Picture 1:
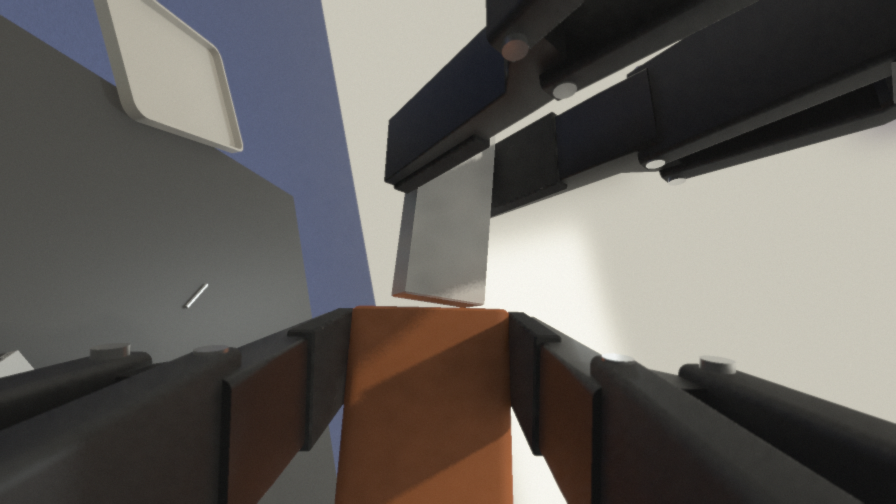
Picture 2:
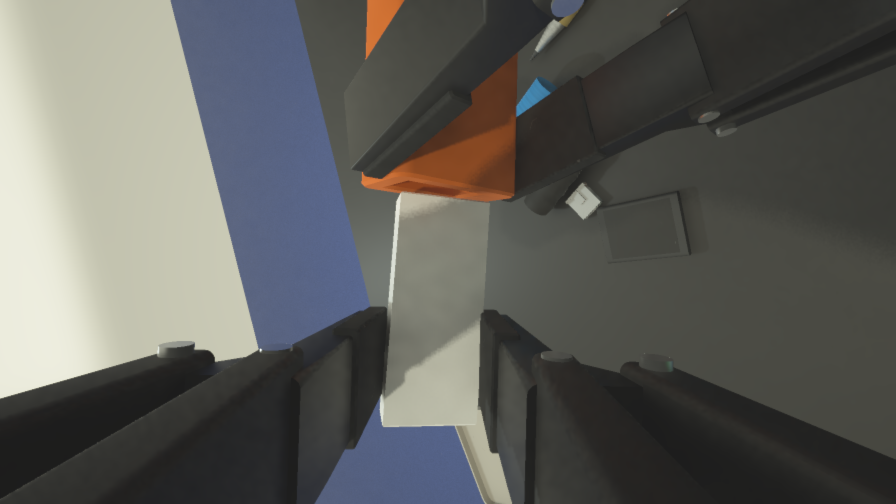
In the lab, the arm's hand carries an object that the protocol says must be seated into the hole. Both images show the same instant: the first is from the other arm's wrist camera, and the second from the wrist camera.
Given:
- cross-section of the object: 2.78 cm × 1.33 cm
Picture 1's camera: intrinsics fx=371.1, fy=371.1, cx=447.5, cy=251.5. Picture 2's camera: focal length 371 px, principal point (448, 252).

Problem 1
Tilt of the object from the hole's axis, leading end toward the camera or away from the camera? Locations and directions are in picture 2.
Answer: Away
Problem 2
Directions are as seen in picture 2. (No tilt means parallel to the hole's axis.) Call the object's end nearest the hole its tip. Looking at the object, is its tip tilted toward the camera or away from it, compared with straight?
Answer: away
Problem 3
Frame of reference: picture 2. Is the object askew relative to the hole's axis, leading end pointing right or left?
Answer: Right
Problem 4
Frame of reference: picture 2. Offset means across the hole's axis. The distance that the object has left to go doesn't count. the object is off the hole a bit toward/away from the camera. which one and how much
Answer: toward, 1 mm
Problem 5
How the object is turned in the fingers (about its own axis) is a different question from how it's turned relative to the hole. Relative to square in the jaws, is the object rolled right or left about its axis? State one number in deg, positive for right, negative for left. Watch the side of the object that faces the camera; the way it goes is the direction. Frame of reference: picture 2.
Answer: +13
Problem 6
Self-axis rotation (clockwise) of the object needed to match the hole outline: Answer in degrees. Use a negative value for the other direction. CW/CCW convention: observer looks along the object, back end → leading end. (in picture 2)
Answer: +26
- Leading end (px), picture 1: (437, 301)
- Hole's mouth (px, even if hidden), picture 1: (441, 312)
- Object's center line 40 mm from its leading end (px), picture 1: (448, 189)
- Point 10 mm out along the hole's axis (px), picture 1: (442, 282)
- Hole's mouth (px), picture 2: (433, 191)
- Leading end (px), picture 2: (442, 200)
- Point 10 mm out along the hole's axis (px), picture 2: (433, 221)
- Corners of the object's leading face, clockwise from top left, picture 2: (402, 191), (487, 201), (475, 208), (398, 199)
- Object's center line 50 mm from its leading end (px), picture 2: (430, 359)
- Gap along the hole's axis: 3 mm
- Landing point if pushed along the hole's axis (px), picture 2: (442, 190)
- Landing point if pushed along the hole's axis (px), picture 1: (437, 311)
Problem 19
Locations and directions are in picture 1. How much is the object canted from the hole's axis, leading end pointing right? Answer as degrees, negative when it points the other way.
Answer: -4
